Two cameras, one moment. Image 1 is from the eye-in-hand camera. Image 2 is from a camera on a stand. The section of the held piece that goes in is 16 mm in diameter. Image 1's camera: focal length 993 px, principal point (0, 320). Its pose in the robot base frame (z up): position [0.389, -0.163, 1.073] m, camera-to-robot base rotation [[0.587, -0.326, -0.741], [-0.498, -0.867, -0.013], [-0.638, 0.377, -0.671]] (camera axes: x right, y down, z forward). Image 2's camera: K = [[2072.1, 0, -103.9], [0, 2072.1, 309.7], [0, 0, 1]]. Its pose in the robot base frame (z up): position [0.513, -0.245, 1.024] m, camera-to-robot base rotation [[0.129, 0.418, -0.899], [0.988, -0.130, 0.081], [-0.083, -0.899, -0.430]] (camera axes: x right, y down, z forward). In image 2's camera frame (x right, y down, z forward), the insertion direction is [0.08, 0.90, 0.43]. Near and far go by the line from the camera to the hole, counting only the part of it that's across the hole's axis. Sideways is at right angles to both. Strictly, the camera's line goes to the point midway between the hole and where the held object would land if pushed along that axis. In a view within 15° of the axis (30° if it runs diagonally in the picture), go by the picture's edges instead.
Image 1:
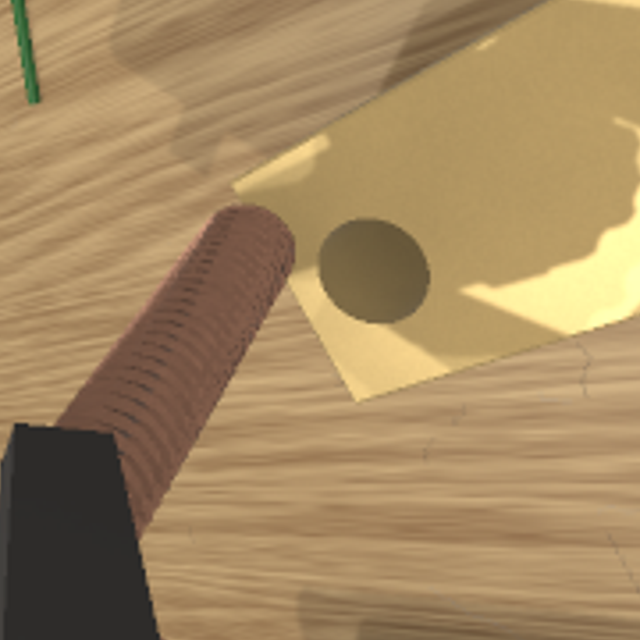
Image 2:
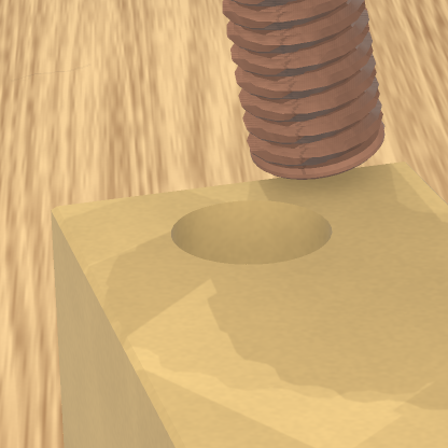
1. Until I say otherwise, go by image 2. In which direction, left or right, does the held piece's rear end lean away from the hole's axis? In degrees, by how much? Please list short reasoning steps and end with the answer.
Leading end at (317, 146)
10 mm back along its center line: (305, 70)
If it were straight, that would be at (317, 63)
The difference has a component of 13.0 px left
At about 9.01 px/mm, that's 13.0 / 9.01 = 1.4 mm
Its rear end leans asin(1.4 / 10) = 8° that way, so its leading end points right
Answer: Left, 8°

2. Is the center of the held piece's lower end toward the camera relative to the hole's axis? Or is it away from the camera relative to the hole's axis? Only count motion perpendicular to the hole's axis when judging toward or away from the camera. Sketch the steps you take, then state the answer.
Image 2: leading end at (317, 146), hole at (250, 231)
Image 1: leading end at (249, 246), hole at (371, 272)
Let g be the gap along the axis, d the offset away from image 2's camera, and s the offset to the right in image 2
s ≈ 7.4 mm
In image 2 it looks 9.7 mm out along the axis: 0.91 g + 0.4 d - 0.01 s = 9.7
In image 1 it looks -16.1 mm across the axis (down is positive): -0.56 d - 0.83 s = -16.1
Solving: g = 2.9 mm, d = 17.8 mm
Answer: Away

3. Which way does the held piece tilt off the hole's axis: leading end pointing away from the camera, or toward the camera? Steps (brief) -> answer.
Leading end at (317, 146)
10 mm back along its center line: (305, 70)
If it were straight, that would be at (317, 63)
The difference has a component of 4.6 px toward the camera
At about 2.95 px/mm, that's 4.6 / 2.95 = 1.6 mm
Its rear end leans asin(1.6 / 10) = 9° that way, so its leading end points away from the camera
Answer: Away
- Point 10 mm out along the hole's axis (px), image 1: (345, 295)
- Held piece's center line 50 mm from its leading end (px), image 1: (134, 420)
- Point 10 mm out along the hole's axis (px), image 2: (250, 145)
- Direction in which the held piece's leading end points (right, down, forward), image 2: [0.25, 0.81, 0.53]
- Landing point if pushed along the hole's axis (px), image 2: (317, 169)
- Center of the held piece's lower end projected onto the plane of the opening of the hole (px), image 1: (257, 240)

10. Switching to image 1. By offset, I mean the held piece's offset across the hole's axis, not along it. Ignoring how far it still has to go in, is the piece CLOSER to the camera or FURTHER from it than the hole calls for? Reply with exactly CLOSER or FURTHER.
FURTHER

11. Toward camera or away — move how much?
11.9 mm toward the camera.
